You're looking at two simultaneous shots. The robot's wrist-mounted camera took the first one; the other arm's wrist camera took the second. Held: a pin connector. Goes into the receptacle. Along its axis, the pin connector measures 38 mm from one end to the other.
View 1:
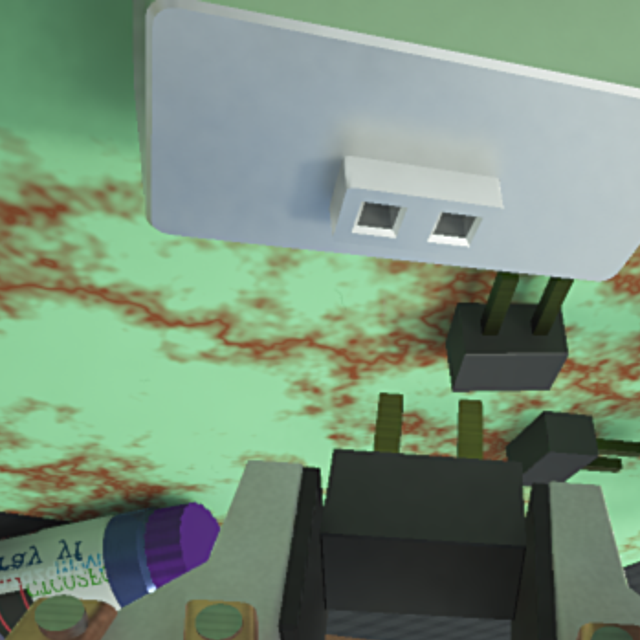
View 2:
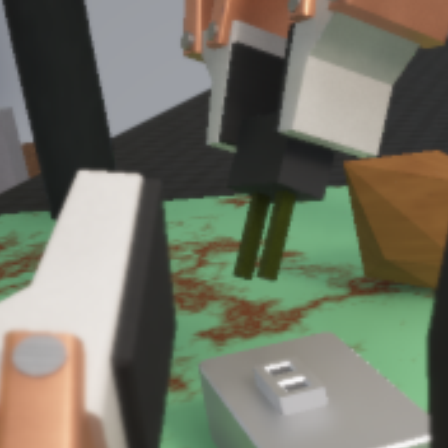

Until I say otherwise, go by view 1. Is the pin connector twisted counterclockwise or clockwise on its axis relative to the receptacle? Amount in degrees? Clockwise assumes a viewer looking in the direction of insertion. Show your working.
Across its tip, its midline runs from [379, 402] to [481, 410]
Matched to the receptacle, that would run from [380, 392] to [479, 420]
So it's rolled about 13° counterclockwise
Answer: 13° counterclockwise

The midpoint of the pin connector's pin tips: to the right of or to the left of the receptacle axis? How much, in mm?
1.7 mm left

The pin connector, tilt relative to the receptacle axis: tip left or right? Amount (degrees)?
6° right

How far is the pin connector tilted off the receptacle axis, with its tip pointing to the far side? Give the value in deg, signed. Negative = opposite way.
31

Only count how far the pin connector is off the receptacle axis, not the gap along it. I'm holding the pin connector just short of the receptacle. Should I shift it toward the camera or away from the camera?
I should shift it toward the camera.

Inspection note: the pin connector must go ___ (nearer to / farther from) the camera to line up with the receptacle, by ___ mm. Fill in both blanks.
Nearer to, 4.6 mm
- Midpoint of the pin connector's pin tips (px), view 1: [430, 406]
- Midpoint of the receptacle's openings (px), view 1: [417, 224]
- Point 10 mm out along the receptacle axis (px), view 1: [425, 285]
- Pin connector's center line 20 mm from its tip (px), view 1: [426, 488]
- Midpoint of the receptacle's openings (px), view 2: [288, 376]
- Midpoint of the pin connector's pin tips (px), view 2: [254, 278]
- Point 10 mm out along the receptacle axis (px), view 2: [282, 339]
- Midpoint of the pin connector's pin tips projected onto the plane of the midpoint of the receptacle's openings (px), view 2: [269, 380]
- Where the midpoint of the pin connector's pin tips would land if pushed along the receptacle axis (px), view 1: [409, 245]

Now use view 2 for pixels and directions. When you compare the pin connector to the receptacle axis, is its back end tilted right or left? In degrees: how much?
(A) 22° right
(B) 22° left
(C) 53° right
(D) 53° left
A

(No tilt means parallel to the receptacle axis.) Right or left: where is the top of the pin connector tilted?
right
